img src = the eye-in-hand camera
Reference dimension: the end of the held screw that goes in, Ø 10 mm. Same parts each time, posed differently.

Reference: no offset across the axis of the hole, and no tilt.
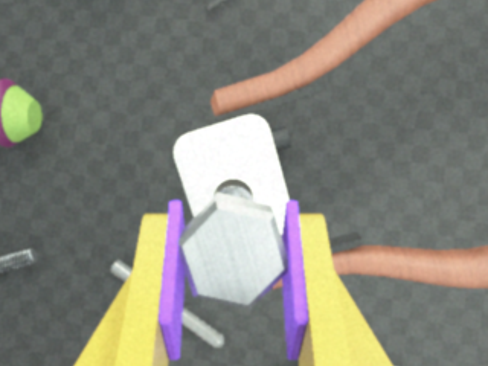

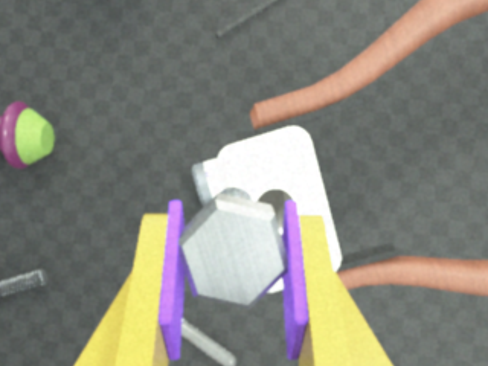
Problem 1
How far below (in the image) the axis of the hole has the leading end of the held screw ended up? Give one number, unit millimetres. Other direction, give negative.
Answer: -2
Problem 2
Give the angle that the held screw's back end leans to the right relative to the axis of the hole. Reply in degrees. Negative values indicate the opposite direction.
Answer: -1.2

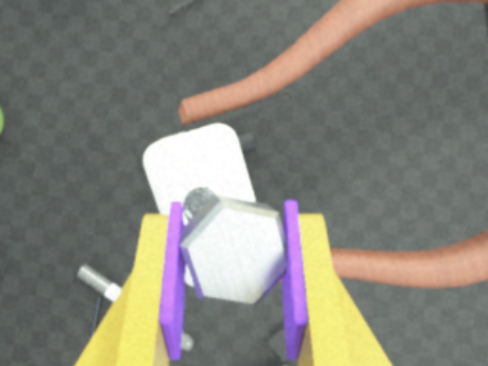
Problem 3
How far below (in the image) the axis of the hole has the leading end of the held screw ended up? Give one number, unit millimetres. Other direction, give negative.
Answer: -2
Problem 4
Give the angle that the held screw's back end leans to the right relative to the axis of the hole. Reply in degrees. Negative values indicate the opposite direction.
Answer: 5.8

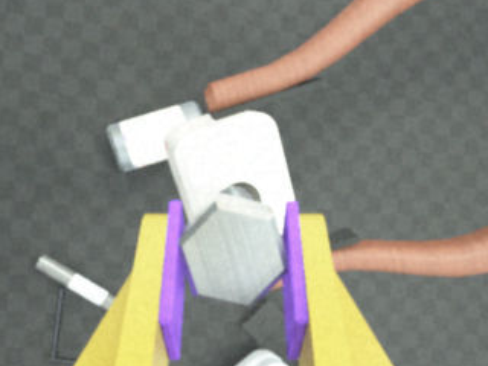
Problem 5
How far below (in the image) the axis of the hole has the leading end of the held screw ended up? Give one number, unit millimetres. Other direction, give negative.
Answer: 0
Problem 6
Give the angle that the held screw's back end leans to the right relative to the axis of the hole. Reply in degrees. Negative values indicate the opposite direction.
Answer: -12.7

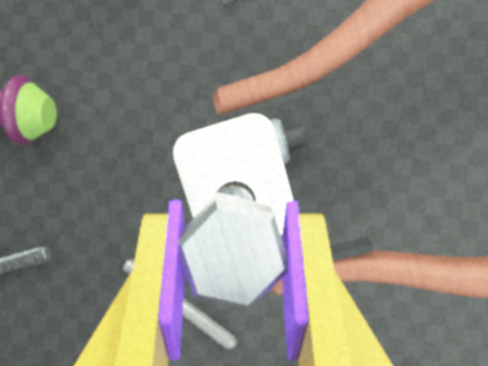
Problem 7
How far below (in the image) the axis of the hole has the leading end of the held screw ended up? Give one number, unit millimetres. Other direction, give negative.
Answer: 0
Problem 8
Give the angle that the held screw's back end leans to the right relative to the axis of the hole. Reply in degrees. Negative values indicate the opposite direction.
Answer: 2.5

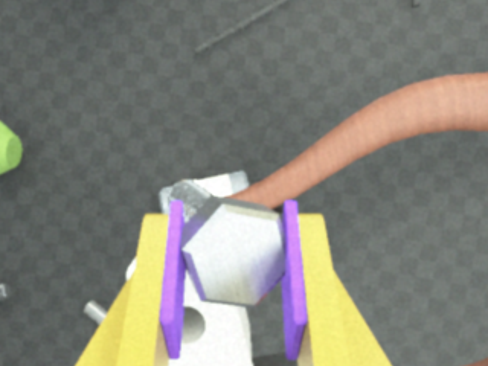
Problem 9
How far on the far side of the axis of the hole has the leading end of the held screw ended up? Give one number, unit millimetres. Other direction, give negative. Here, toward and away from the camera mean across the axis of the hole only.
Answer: -31
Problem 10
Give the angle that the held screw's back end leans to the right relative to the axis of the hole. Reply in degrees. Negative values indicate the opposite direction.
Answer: 14.7

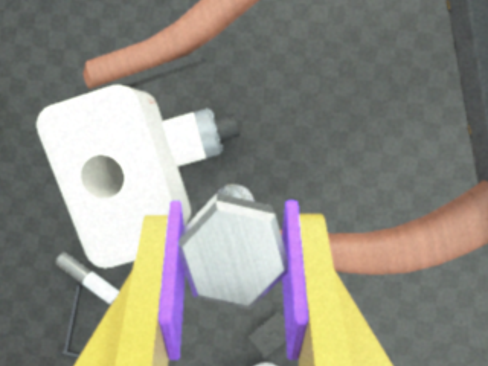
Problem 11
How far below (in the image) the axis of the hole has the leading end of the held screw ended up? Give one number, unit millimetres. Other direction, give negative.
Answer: 6
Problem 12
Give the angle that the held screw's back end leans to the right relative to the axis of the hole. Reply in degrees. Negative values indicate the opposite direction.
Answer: 0.0
